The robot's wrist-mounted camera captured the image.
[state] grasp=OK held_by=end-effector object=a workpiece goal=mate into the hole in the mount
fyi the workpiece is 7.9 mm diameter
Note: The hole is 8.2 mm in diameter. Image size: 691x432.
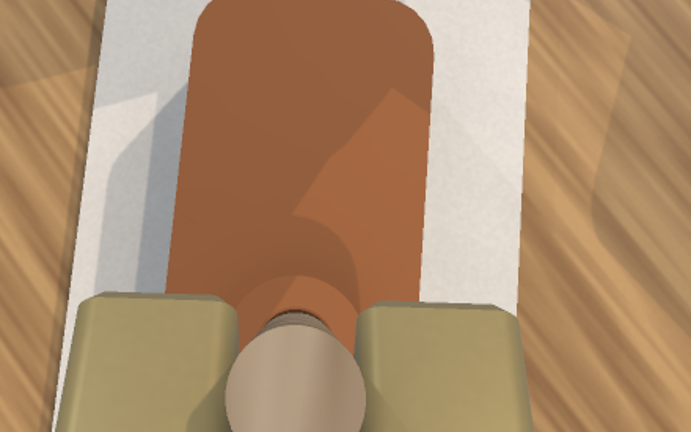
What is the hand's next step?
It's lined up and straight, so guide it straight in.
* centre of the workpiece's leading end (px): (295, 357)
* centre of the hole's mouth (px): (295, 348)
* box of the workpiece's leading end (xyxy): [252, 313, 338, 403]
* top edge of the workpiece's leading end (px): (295, 313)
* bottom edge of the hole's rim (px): (295, 387)
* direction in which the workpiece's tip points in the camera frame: [0.02, 0.24, 0.97]
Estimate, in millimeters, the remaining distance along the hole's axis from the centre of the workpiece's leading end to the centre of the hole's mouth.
Unclear from nearly end-on: roughly 12 to 26 mm. A look from the side would help.
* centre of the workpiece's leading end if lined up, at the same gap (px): (295, 359)
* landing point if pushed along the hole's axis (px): (295, 346)
